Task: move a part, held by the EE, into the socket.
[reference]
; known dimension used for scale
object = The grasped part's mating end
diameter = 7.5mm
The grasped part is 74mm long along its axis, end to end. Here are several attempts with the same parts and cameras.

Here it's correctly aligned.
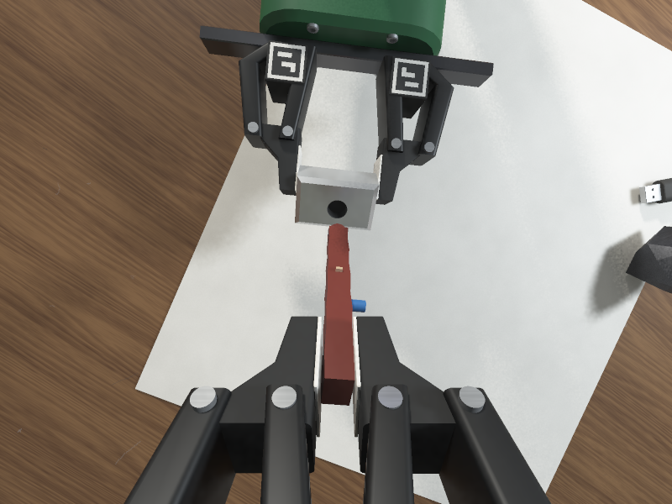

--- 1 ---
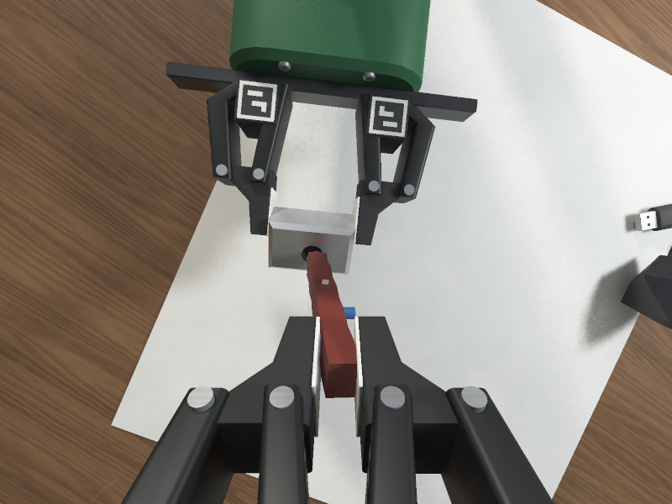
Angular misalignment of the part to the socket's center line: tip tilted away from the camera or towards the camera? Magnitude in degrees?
Away, 13.2°
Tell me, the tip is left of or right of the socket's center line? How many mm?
Right, 2 mm
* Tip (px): (315,259)
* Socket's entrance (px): (312,254)
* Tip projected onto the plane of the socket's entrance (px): (315,254)

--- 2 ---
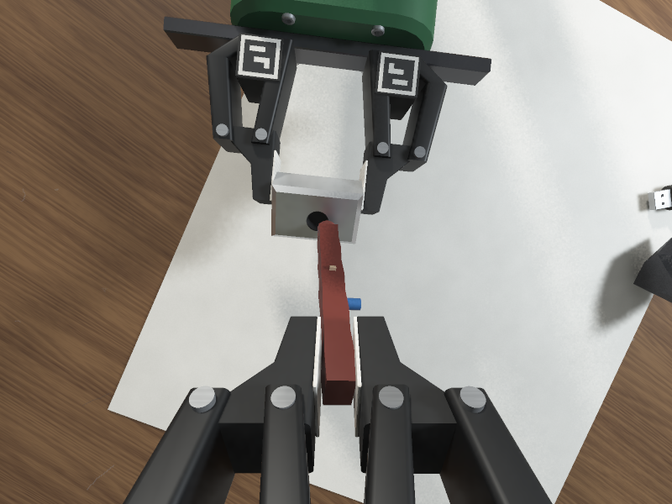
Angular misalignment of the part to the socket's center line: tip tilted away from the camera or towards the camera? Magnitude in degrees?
Towards, 1.1°
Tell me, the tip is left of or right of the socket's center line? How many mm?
Right, 4 mm
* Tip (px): (326,228)
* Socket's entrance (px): (317,221)
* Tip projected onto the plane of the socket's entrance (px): (326,224)

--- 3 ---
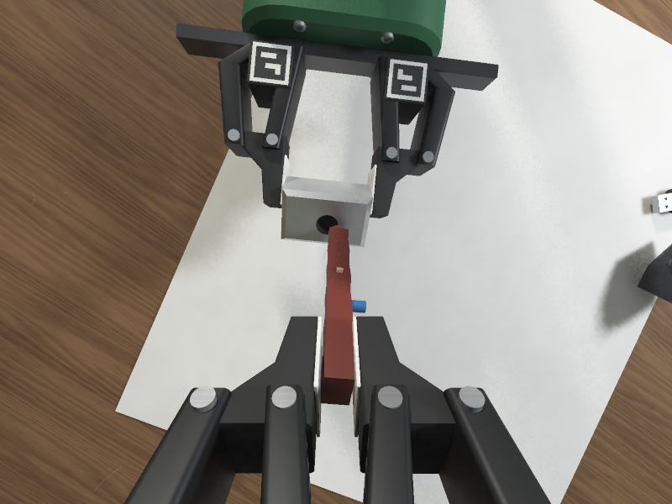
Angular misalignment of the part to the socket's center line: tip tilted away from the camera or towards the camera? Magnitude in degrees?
Away, 0.5°
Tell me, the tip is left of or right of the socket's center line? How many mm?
Right, 5 mm
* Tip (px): (337,233)
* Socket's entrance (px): (327,225)
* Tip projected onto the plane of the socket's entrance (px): (337,228)

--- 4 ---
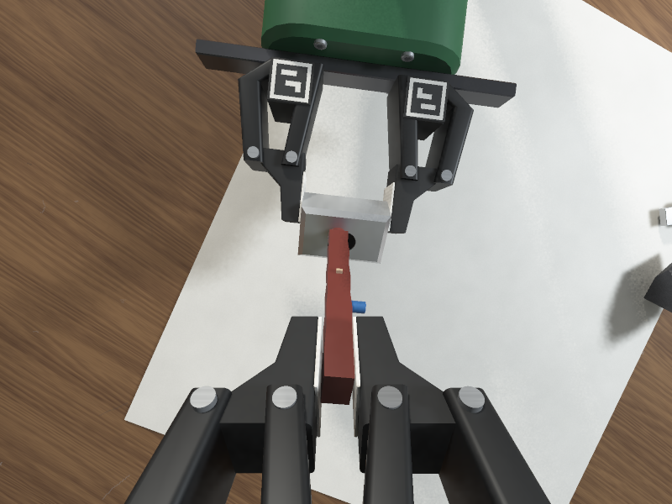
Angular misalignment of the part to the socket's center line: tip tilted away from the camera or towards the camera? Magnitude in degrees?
Away, 1.8°
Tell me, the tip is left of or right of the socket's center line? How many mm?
Left, 3 mm
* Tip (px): (337,235)
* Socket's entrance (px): (344,242)
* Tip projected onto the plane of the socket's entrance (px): (337,234)

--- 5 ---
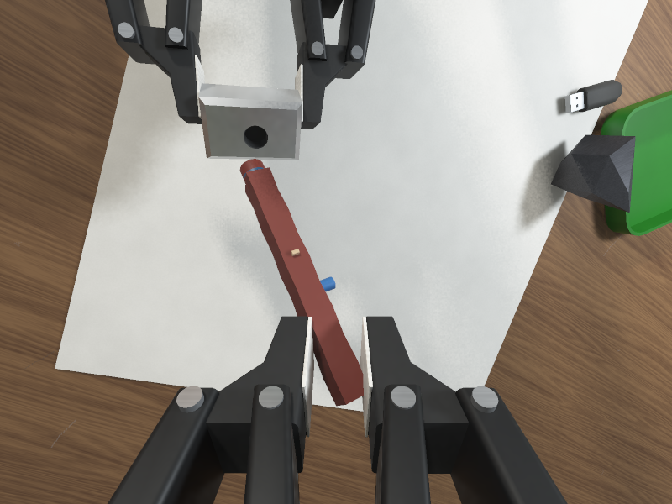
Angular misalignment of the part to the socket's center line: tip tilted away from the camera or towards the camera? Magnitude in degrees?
Towards, 24.1°
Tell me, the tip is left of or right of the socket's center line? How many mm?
Left, 2 mm
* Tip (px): (251,166)
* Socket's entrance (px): (255,137)
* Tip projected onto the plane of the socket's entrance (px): (249,128)

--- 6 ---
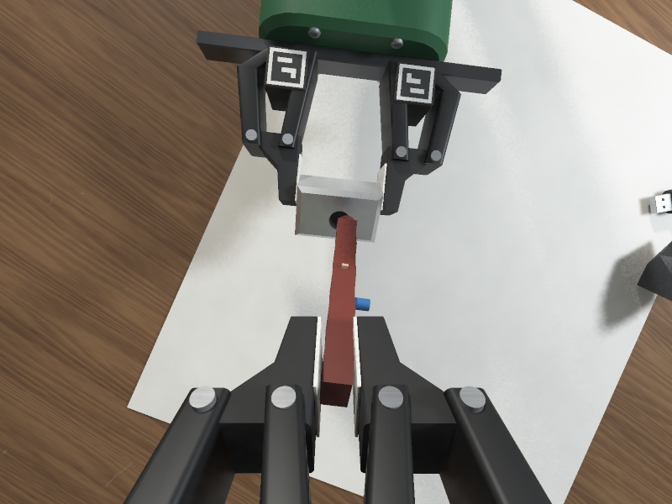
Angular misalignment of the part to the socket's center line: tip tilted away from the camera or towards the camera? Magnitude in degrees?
Towards, 5.1°
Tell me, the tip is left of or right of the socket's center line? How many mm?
Right, 3 mm
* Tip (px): (346,223)
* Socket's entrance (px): (339,220)
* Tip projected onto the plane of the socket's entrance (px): (345,211)
